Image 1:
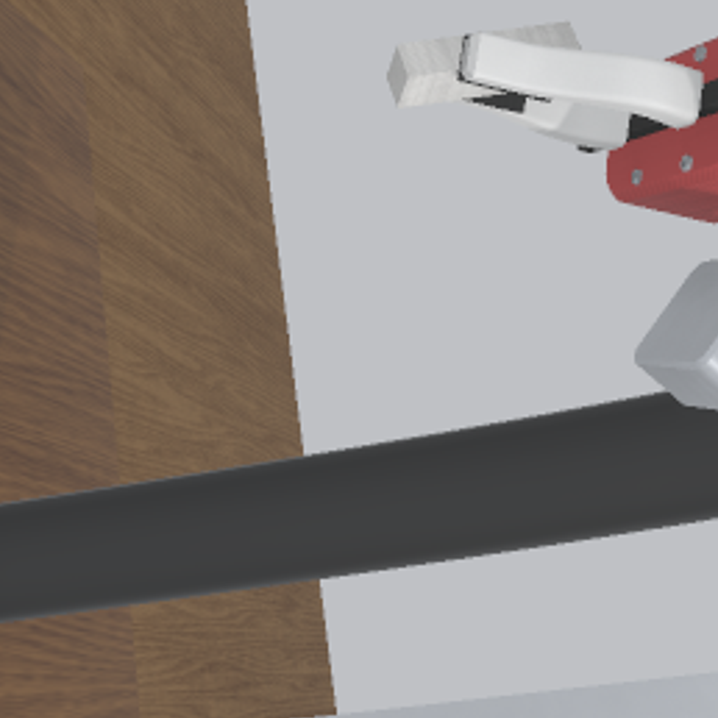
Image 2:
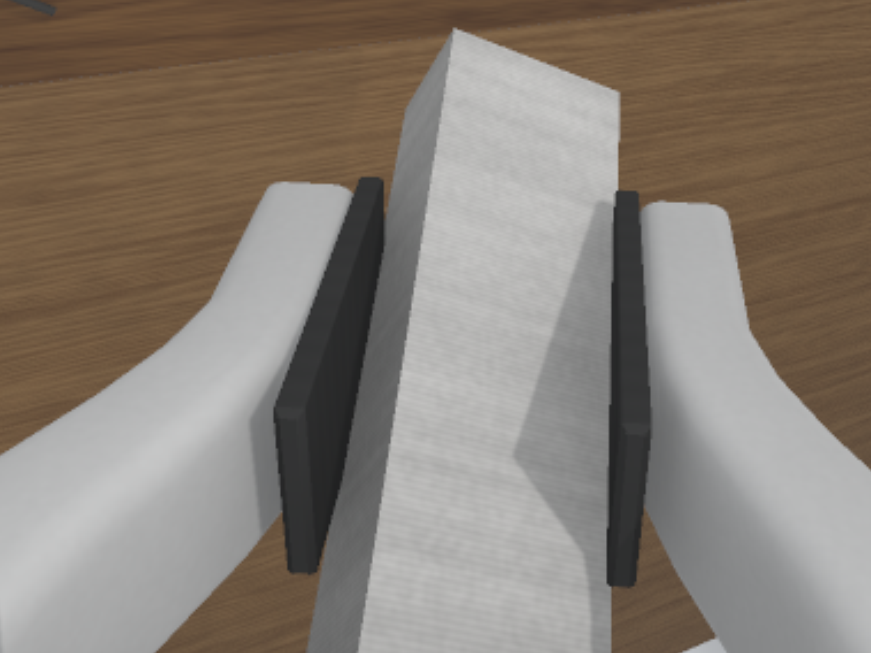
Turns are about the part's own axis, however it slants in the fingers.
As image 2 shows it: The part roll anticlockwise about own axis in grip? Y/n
no

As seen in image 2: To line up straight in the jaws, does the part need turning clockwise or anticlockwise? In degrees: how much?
anticlockwise, 24.9°
